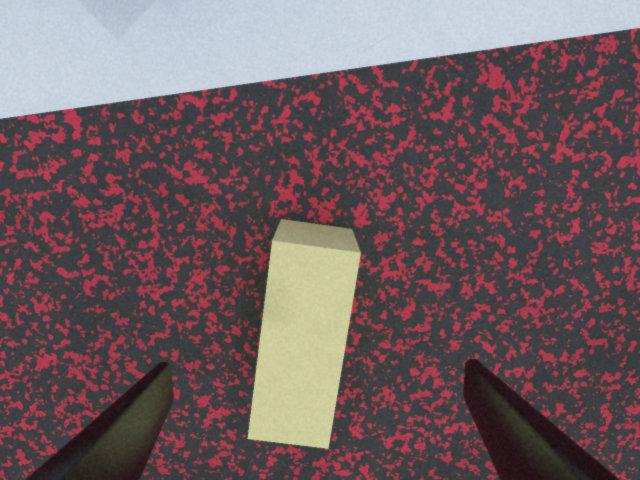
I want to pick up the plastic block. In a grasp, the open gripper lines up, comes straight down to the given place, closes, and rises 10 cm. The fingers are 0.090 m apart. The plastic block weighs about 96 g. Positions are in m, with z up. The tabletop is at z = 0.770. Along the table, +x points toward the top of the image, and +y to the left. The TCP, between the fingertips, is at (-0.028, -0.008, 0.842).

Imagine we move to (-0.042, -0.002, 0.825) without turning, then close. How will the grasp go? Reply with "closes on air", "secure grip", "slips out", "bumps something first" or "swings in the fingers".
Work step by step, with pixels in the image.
Open fingertips: (173, 394) and (430, 392)
Their height above the table: 0.055 m
Way in: clear.
Between the pads: nothing. They close 0.012 m short of it.
Answer: closes on air

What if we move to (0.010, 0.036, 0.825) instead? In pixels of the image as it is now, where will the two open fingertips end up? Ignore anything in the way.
(46, 248) and (323, 245)

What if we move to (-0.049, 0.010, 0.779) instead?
(175, 354) and (377, 352)

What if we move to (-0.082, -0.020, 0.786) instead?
(245, 428) and (446, 426)
